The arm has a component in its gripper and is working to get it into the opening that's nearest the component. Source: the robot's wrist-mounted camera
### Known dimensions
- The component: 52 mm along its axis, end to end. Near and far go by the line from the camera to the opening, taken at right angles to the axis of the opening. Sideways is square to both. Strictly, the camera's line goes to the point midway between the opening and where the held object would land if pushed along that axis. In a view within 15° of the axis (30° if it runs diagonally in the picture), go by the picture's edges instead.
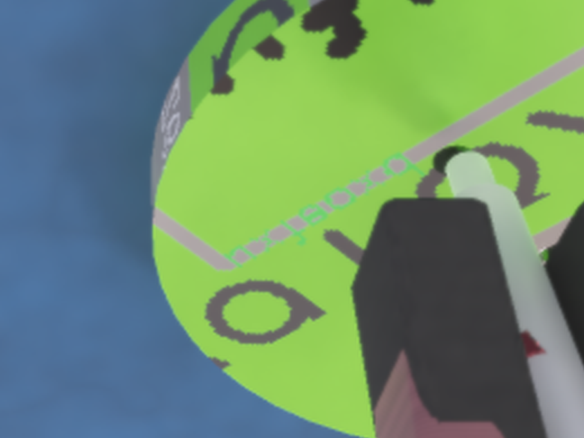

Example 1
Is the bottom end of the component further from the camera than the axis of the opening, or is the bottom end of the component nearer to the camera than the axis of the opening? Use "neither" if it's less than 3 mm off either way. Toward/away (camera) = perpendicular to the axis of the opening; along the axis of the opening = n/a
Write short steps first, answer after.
Tip at [466, 166], opening at [453, 160]
Gap along the axis ≈ 2.7 mm
Pushed straight in, it lands at [460, 144]
Its miss has a component of 14.6 px nearer to the camera
Scale that way ≈ 7.69 px/mm
Offset = 14.6 / 7.69 = 1.9 mm
=> neither
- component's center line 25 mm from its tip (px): [557, 414]
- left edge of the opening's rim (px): [432, 165]
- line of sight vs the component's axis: 48 degrees
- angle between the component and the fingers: 13 degrees
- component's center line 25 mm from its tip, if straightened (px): [538, 420]
